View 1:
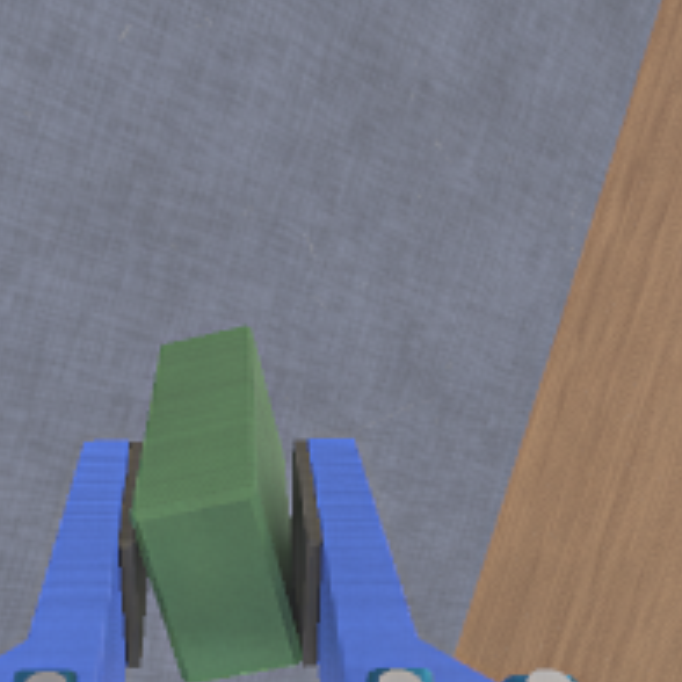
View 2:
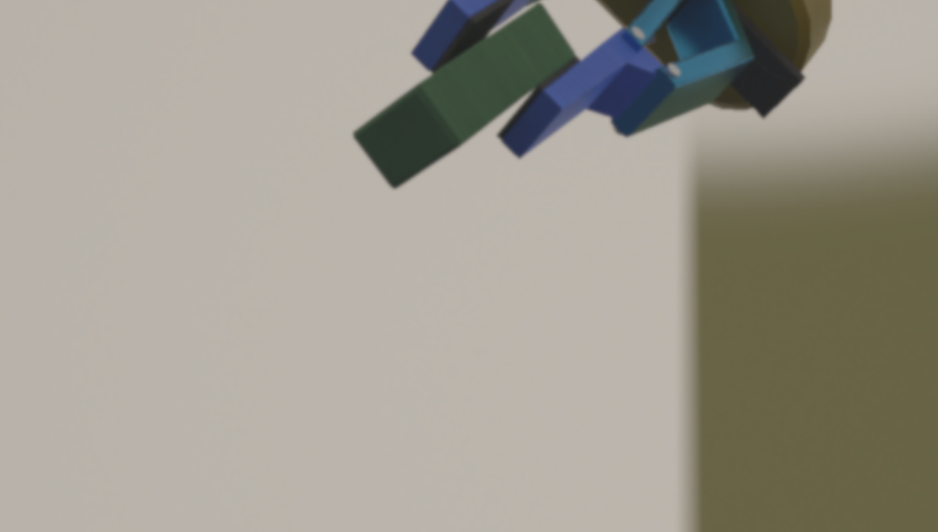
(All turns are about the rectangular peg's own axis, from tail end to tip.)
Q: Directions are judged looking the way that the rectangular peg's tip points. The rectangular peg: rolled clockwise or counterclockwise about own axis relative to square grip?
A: Counterclockwise

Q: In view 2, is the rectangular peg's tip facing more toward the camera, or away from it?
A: Toward

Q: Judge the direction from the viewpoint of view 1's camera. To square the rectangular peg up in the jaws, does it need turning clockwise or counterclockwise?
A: Clockwise
